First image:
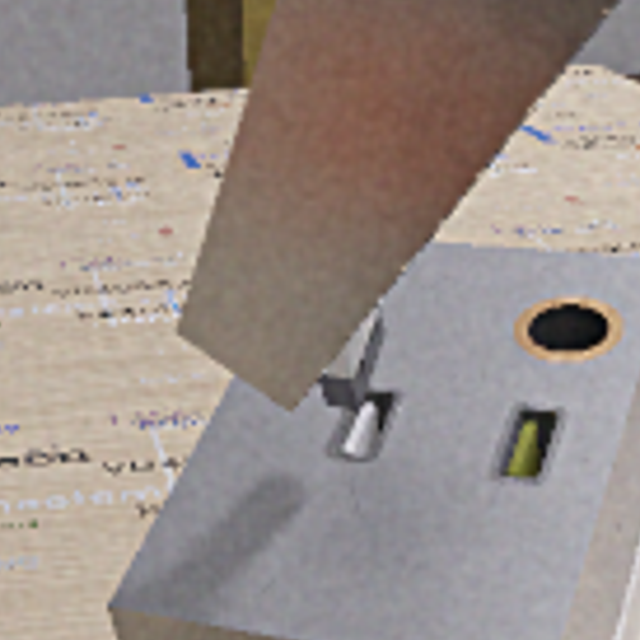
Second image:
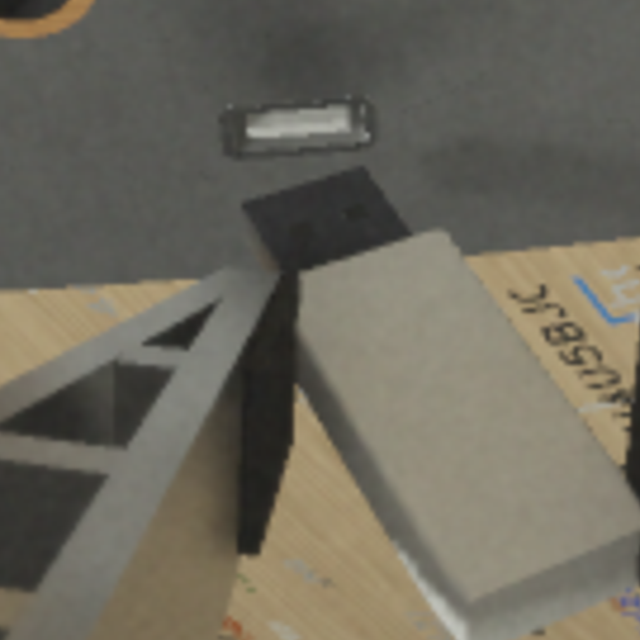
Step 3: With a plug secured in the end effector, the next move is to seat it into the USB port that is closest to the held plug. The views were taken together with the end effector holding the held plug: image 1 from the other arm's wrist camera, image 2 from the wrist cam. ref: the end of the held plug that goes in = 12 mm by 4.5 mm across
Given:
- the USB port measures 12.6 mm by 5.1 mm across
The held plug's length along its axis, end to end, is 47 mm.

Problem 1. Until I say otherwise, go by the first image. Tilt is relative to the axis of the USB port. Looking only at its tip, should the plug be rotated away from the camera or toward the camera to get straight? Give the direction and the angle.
Toward the camera, 20°
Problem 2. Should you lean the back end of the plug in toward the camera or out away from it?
away
